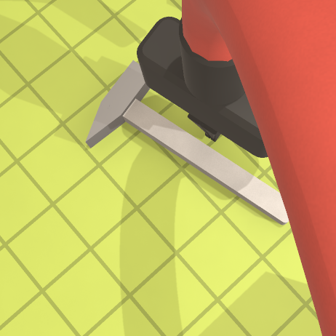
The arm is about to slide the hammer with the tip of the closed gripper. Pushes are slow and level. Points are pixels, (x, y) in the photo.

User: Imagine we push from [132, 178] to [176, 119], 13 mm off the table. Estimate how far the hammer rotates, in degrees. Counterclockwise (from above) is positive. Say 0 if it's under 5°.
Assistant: 33
